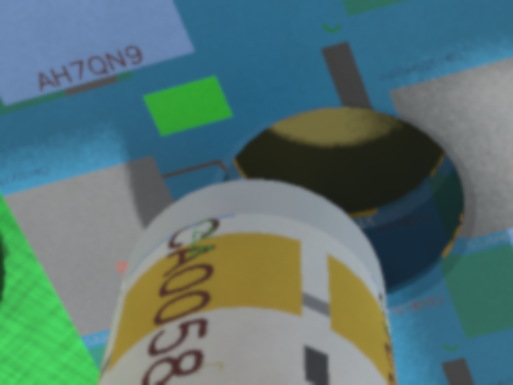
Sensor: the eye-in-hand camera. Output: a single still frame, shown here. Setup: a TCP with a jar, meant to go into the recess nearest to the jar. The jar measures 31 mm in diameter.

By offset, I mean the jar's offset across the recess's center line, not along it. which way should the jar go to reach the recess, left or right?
right
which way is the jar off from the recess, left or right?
left
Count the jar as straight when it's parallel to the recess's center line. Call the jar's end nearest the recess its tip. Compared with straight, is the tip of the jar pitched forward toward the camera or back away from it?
The tip is pitched back away from the camera.
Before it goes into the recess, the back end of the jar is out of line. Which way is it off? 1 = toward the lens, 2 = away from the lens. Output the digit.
1
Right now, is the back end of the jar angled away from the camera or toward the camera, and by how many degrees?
Toward the camera, 11.7 degrees
